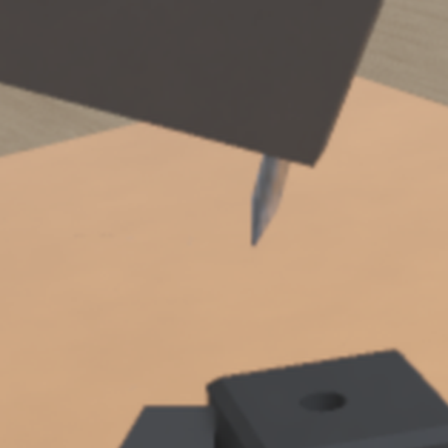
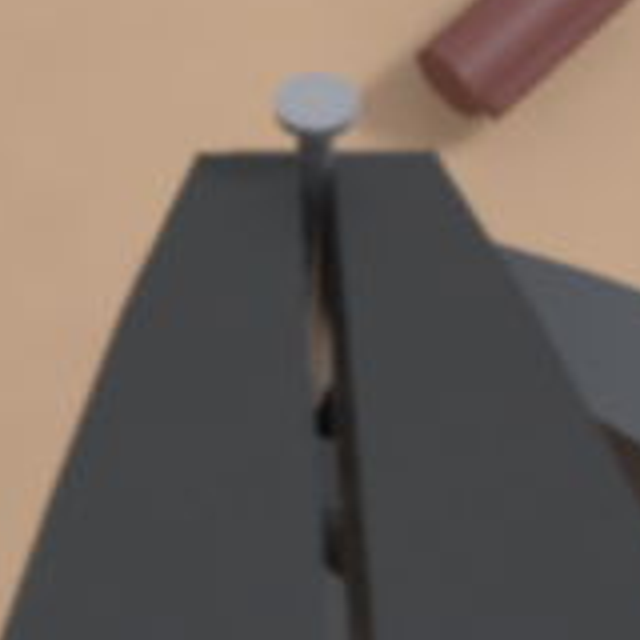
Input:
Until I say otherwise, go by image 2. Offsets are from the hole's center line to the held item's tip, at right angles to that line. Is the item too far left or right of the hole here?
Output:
left
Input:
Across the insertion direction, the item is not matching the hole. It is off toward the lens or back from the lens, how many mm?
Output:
Toward the lens, 5.3 mm.
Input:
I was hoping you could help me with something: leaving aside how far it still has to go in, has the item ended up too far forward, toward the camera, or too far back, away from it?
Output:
forward
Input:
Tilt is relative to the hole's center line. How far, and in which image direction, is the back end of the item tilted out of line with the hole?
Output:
3° to the left
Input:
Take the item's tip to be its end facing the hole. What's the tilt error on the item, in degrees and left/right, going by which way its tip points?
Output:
3° right
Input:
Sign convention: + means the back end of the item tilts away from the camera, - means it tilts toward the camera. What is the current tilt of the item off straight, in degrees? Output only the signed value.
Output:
+21
